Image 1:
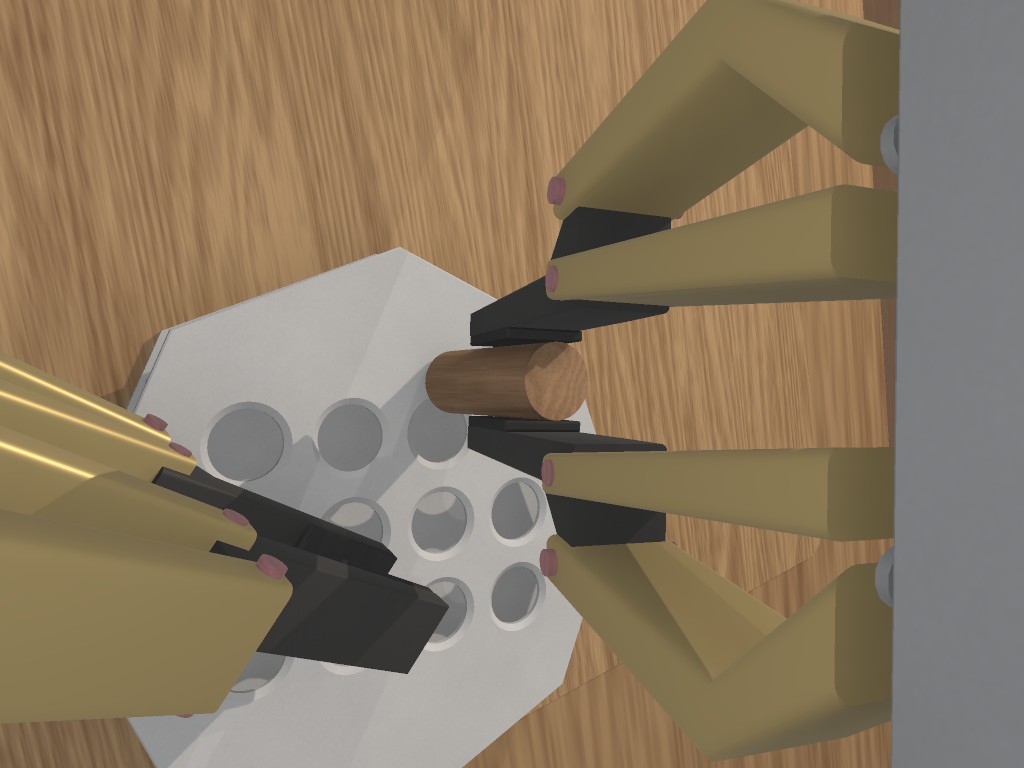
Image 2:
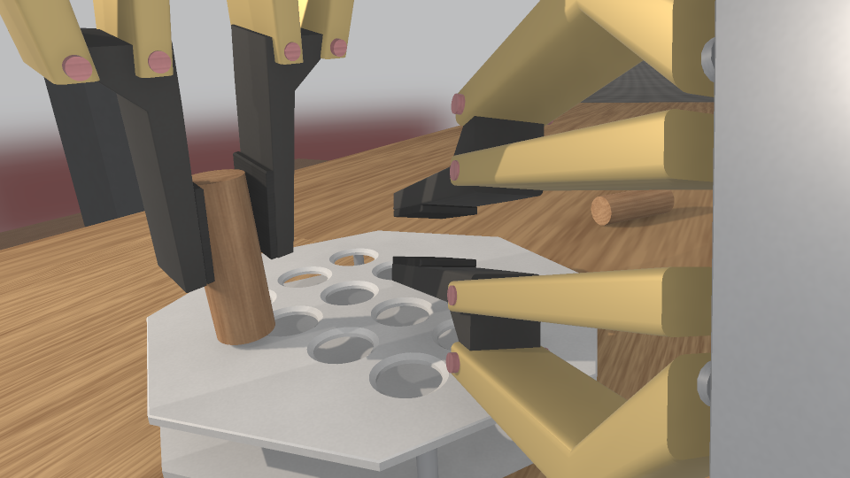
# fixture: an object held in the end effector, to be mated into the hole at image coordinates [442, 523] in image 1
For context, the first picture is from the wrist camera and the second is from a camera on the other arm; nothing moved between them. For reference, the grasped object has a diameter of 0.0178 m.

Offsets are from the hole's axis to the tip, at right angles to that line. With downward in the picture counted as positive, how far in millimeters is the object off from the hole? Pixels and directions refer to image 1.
-40.0 mm
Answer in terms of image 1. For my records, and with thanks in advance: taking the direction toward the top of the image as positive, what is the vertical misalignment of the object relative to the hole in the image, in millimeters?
+40.0 mm
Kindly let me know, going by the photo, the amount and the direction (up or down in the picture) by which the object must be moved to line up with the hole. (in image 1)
Down, 40.0 mm
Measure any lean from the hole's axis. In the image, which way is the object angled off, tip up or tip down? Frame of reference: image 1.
Tip down
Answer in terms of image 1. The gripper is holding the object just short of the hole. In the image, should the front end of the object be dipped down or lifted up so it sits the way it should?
up
